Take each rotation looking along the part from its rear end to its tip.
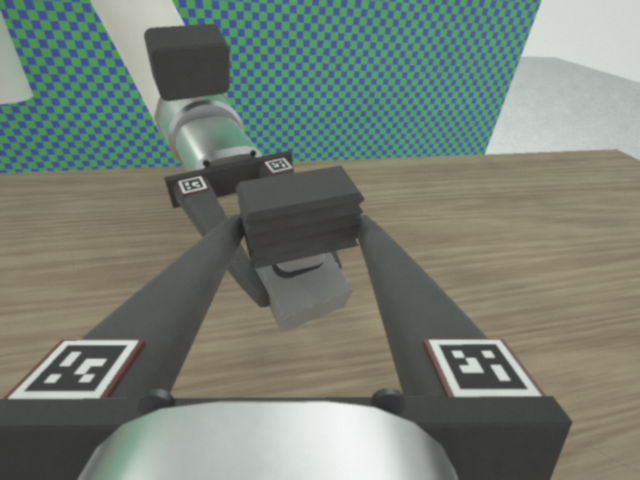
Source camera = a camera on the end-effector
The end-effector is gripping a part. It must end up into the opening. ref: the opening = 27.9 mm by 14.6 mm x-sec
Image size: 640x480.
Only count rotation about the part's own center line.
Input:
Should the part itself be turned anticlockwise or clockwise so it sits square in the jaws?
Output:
Clockwise
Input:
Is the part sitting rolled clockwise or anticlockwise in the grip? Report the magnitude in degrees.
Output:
Anticlockwise, 18 degrees
